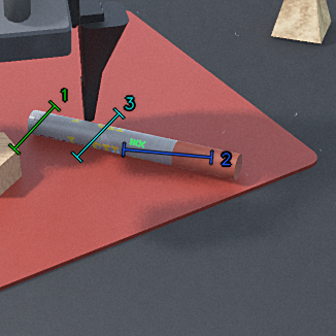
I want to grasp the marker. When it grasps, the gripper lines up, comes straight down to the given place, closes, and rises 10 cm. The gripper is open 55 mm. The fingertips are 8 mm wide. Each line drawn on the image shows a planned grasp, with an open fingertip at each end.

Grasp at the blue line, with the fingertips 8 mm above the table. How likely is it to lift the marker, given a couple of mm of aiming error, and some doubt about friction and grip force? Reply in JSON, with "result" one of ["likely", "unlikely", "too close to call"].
{"result": "unlikely"}
